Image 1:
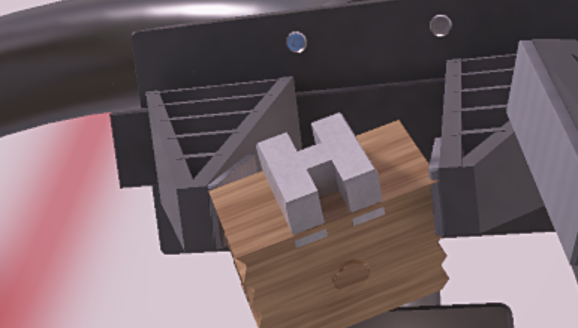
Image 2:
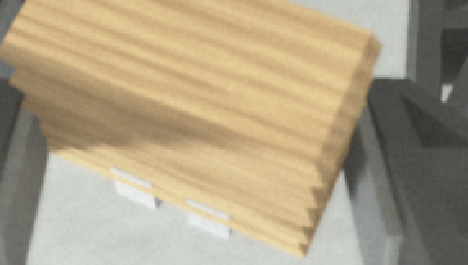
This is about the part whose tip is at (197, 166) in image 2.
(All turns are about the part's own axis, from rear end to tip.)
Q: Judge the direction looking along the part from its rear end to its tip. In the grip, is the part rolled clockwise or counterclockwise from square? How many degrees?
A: Clockwise, 24°
